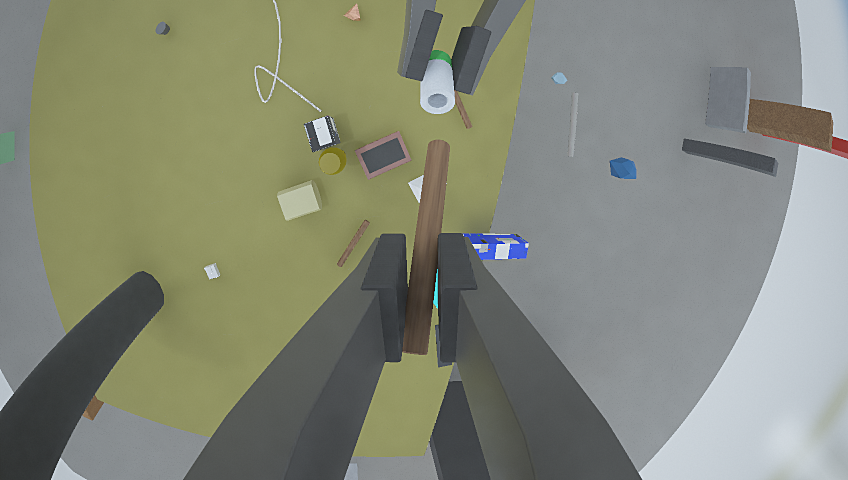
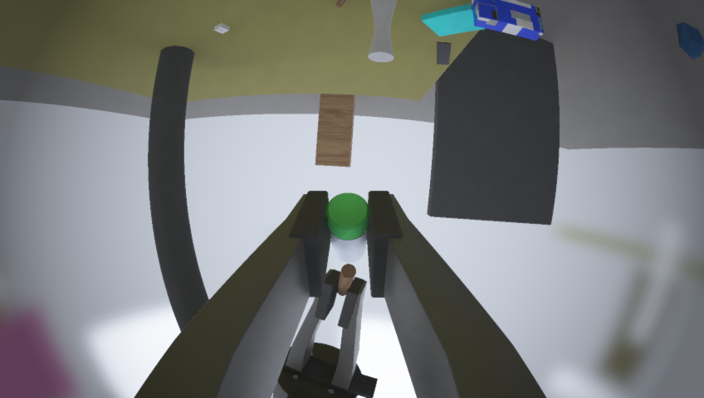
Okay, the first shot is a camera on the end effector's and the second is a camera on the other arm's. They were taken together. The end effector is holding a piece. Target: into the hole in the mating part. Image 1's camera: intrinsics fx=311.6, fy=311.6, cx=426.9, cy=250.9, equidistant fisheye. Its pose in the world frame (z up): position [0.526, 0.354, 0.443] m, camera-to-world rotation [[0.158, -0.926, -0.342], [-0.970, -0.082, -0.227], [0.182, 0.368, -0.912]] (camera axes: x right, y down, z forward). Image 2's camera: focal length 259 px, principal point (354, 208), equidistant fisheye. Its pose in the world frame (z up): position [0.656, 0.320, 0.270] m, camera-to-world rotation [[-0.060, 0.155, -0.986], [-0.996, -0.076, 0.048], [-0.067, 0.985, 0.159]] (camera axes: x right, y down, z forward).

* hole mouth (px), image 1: (437, 101)
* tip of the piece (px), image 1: (439, 145)
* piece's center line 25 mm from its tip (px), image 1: (431, 204)
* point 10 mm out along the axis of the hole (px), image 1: (438, 117)
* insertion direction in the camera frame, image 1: [0.00, -0.94, 0.35]
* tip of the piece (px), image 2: (348, 270)
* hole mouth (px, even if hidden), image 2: (349, 247)
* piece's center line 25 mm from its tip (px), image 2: (346, 279)
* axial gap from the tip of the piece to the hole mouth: 27.5 mm
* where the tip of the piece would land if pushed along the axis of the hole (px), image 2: (347, 251)
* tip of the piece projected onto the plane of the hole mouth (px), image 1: (437, 98)
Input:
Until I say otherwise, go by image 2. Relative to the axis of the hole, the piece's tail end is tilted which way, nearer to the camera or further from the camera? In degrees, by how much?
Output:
6 degrees further
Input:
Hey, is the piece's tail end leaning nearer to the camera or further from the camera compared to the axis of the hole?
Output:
further
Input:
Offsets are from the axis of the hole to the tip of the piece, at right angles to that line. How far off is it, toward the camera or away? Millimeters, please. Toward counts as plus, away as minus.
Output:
+2.1 mm
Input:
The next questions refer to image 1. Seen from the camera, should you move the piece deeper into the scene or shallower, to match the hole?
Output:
Deeper
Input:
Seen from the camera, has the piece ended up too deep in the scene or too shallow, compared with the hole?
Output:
Too shallow
